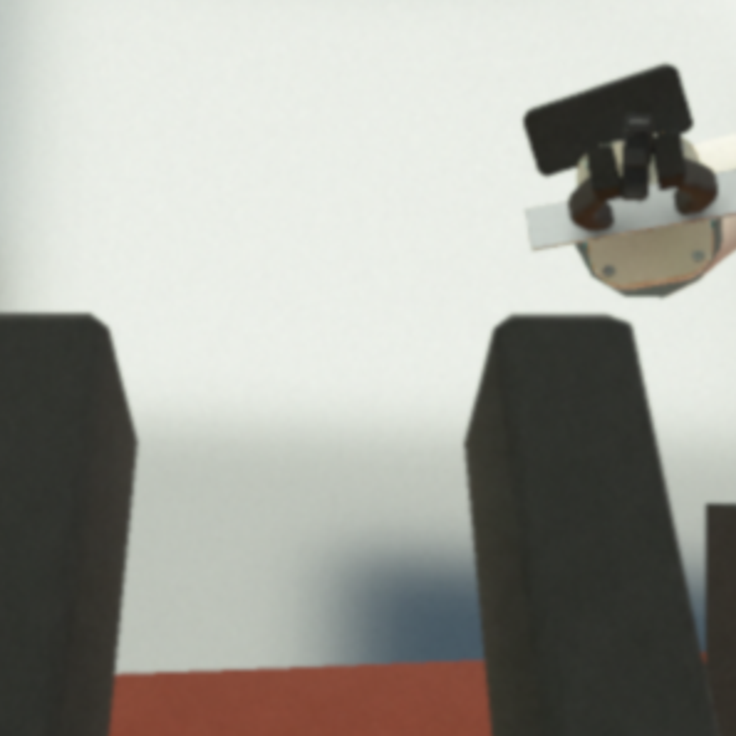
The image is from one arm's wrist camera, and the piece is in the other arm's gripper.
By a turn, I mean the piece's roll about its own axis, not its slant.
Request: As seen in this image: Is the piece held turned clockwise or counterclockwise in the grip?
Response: Clockwise
